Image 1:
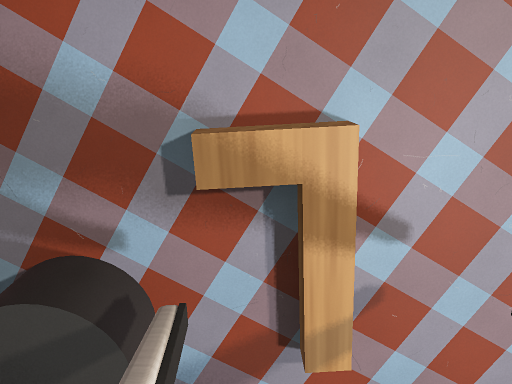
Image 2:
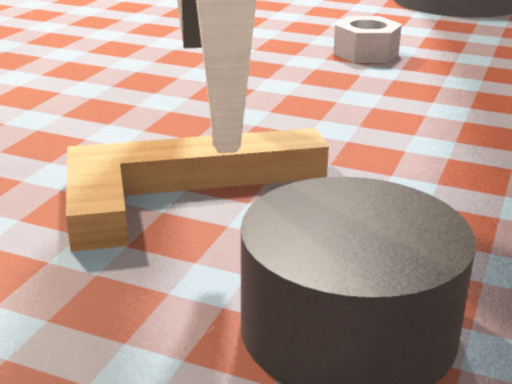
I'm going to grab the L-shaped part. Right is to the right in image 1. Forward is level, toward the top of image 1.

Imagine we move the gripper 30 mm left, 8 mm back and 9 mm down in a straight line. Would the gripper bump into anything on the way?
Yes.
